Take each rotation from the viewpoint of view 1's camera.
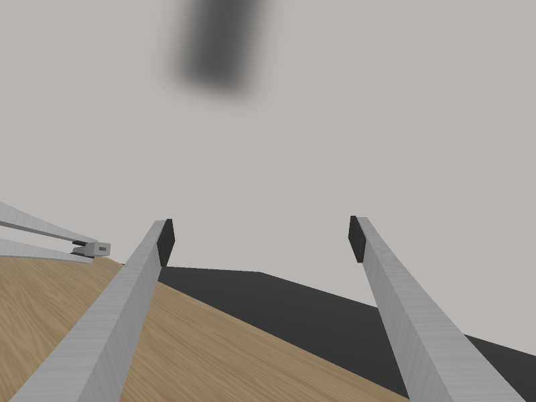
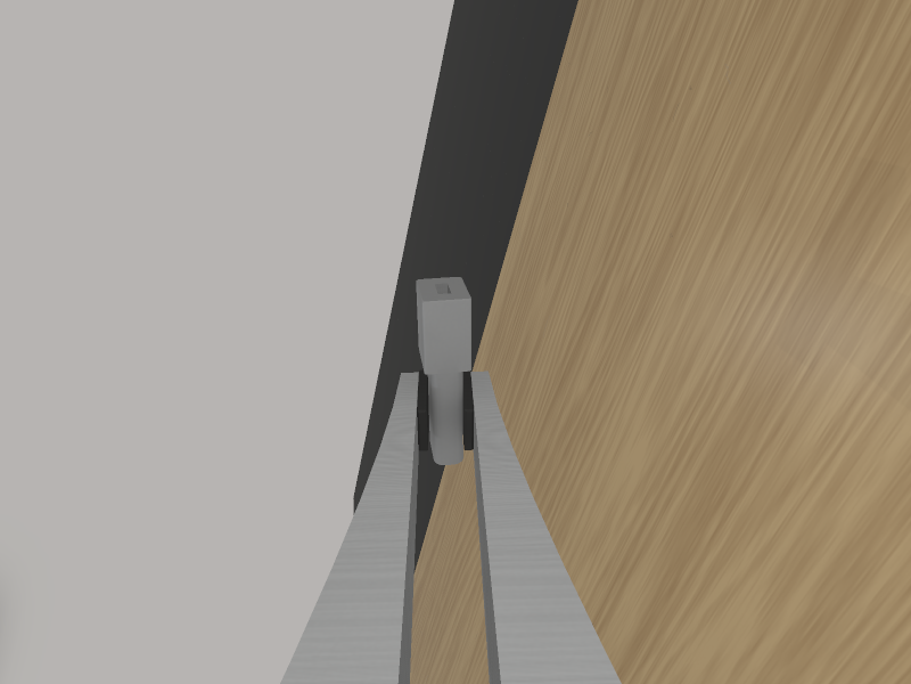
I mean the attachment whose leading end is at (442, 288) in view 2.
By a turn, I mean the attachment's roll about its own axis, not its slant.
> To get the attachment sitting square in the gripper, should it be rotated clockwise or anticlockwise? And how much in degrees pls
7 deg clockwise

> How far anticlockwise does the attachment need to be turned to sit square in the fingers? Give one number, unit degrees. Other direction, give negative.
-7

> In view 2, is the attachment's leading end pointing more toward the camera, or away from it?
toward

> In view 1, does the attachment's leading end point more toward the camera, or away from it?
toward
